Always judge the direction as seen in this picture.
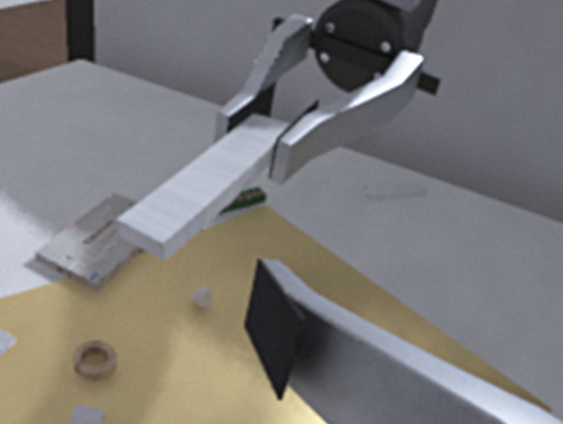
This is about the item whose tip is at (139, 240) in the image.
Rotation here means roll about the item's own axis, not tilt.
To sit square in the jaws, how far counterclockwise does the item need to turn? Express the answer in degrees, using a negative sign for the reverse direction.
-9.7
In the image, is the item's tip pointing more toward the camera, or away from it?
Toward
